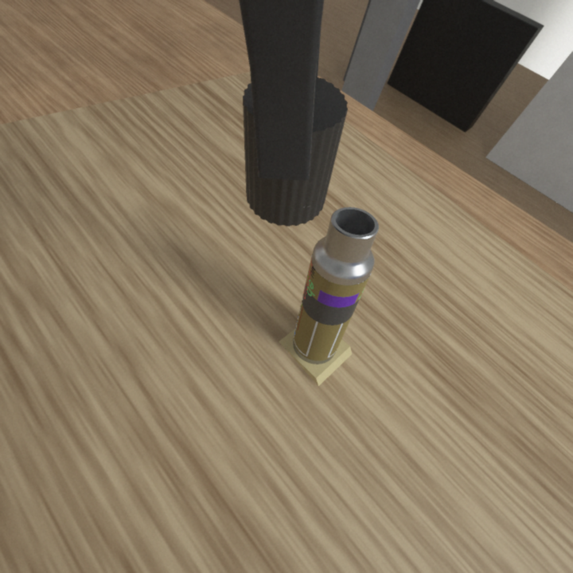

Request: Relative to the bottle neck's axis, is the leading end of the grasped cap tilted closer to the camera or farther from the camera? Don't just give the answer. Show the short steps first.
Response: Leading end at (285, 196)
10 mm back along its center line: (288, 168)
If it were straight, that would be at (289, 164)
The difference has a component of 3.4 px closer to the camera
At about 2.03 px/mm, that's 3.4 / 2.03 = 1.7 mm
Its tail end leans asin(1.7 / 10) = 10° that way, so its leading end points farther from the camera
Final answer: farther
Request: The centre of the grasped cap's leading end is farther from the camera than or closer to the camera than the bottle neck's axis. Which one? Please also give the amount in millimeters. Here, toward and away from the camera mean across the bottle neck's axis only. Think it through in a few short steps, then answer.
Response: Leading end at (285, 196), bottle neck at (355, 221)
Gap along the axis ≈ 13.5 mm
Pushed straight on, it lands at (281, 231)
Its miss has a component of 25.1 px closer to the camera
Scale that way ≈ 1.91 px/mm
Offset = 25.1 / 1.91 = 13.1 mm
Final answer: 13.1 mm closer
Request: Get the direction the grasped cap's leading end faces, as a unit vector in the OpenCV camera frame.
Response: [-0.08, 0.50, 0.86]
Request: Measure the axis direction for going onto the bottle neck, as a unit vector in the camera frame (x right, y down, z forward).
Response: [-0.10, 0.64, 0.77]
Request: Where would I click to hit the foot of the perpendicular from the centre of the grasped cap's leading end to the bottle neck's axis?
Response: (366, 187)
